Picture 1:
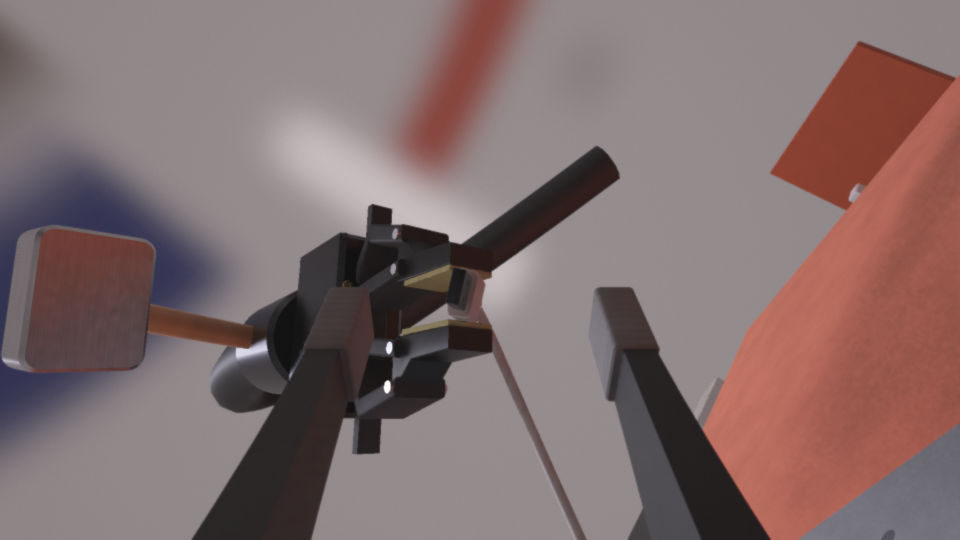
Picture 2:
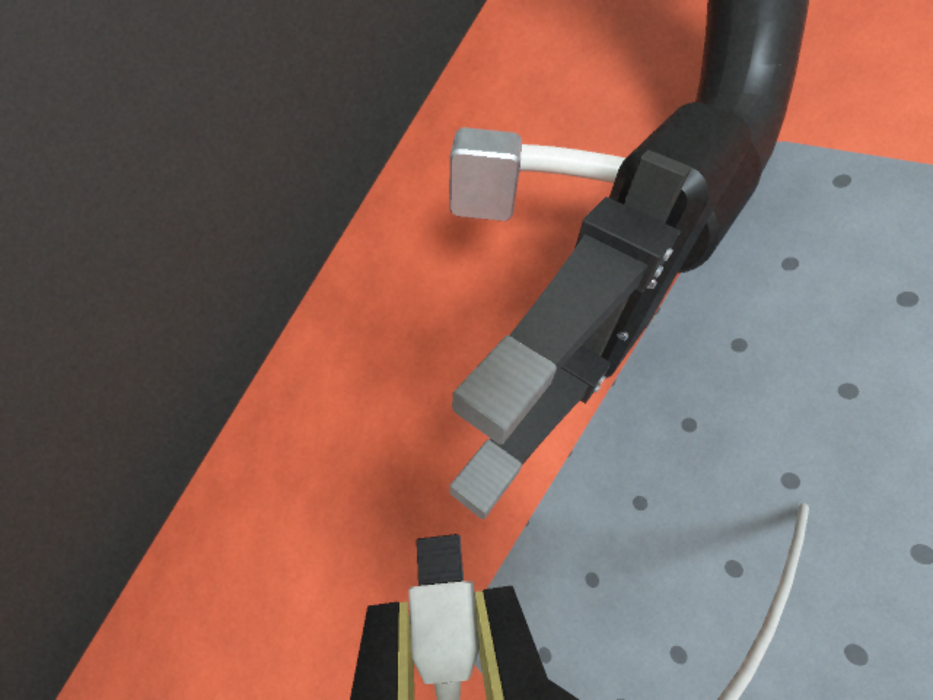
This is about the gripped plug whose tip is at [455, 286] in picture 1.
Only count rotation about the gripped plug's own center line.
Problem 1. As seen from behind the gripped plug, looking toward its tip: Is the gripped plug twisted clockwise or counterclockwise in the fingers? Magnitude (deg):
12° counterclockwise
